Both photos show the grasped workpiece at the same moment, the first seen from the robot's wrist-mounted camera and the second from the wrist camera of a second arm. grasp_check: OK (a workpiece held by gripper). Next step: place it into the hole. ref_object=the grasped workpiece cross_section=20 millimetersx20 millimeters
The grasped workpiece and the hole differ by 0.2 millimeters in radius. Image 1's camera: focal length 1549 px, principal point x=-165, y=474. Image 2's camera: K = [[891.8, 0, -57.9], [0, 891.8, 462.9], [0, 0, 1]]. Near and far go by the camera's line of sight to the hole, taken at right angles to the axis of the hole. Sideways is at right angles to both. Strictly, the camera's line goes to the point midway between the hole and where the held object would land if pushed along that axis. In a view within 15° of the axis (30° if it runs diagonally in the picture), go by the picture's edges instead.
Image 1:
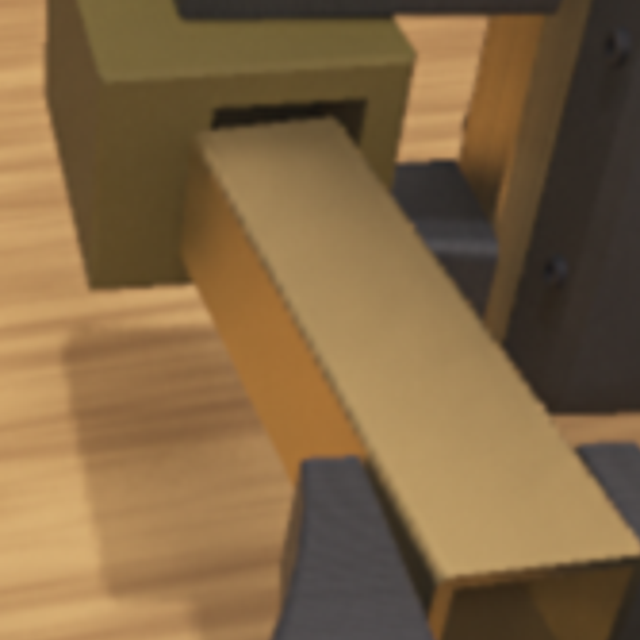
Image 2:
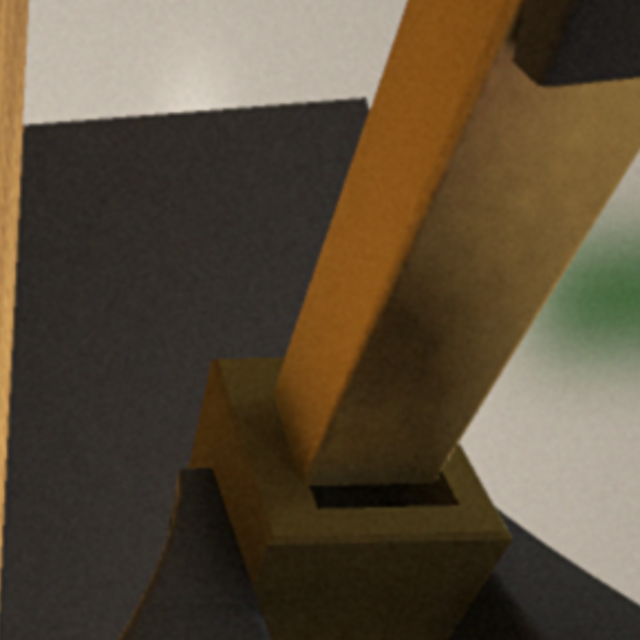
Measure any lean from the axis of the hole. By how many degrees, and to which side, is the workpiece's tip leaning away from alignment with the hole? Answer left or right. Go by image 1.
4.6 degrees, left
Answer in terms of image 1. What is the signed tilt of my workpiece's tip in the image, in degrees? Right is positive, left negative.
-4.6°
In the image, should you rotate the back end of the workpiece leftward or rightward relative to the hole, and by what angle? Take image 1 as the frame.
Leftward, 4.6°
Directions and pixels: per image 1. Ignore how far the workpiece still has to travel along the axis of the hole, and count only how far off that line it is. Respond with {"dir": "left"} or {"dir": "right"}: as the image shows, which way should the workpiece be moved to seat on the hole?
{"dir": "right"}
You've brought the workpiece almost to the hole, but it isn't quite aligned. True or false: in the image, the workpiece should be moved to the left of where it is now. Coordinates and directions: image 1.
False
